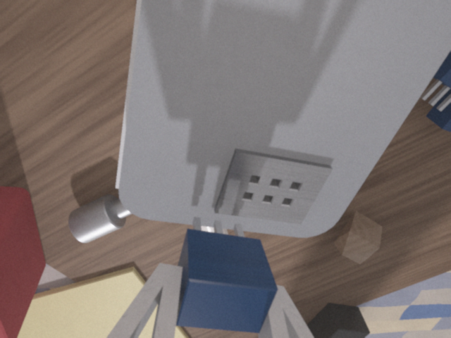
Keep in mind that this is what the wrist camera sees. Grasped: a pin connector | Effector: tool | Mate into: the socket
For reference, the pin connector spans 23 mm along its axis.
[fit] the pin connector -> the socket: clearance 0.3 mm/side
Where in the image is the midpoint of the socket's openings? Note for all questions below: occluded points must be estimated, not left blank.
(271, 191)
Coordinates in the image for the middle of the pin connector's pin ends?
(214, 231)
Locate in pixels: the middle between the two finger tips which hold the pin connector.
(220, 282)
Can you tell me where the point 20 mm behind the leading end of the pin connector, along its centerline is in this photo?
(224, 295)
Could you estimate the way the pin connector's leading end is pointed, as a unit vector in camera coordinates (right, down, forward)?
[-0.11, -0.41, 0.90]
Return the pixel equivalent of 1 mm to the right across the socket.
4.2
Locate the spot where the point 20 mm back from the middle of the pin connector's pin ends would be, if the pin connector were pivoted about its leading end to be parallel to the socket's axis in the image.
(223, 309)
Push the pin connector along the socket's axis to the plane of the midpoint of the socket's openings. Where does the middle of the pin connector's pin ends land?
(213, 223)
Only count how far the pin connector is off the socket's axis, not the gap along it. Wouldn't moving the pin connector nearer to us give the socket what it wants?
Yes
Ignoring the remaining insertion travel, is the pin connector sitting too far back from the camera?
Yes.
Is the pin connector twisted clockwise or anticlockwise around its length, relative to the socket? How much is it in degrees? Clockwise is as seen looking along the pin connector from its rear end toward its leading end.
Clockwise, 1°
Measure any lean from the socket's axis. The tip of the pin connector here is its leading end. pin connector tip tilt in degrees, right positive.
-3
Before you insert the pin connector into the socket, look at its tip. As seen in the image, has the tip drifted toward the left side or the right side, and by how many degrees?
The left side, 3 degrees
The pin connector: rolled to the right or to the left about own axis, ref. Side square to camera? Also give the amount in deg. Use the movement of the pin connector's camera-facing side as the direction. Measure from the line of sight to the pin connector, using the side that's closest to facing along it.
Right, 21°
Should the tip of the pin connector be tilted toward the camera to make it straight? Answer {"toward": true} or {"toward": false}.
{"toward": true}
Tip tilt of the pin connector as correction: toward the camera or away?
As correction, the tip should be tilted 11° toward the camera.
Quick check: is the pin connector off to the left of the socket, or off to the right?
It's off to the left.
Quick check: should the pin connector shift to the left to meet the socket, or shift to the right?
It should shift to the right.
